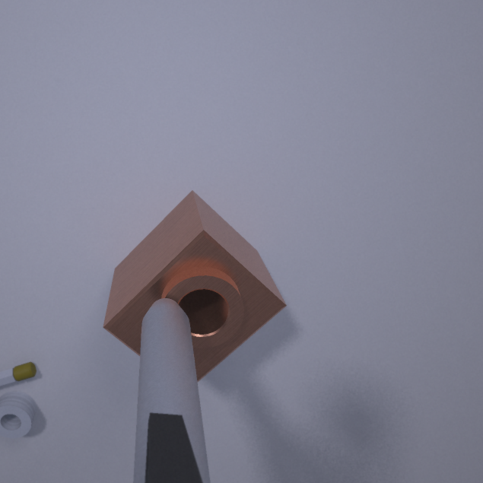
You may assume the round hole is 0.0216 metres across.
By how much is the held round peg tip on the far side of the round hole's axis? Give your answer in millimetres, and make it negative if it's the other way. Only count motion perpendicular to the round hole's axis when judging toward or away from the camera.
-3.4
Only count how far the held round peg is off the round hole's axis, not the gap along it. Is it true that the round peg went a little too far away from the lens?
No
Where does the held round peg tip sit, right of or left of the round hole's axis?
left
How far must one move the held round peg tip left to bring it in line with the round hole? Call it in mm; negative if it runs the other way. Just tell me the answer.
-15.3
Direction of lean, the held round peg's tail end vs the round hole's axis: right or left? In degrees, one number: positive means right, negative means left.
0
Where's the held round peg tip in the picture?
(165, 311)
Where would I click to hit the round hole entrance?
(202, 313)
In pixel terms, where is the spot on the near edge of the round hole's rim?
(200, 290)
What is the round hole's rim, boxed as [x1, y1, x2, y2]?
[176, 290, 228, 335]
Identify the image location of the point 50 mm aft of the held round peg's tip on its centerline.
(168, 390)
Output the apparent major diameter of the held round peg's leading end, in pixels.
30 px
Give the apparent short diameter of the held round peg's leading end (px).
26 px
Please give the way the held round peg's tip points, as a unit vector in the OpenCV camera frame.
[-0.01, -0.35, 0.94]
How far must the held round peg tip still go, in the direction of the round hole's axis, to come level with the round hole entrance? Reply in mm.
1.5 mm
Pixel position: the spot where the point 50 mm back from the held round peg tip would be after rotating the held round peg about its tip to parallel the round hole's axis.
(168, 390)
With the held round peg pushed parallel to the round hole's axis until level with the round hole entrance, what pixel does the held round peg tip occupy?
(165, 309)
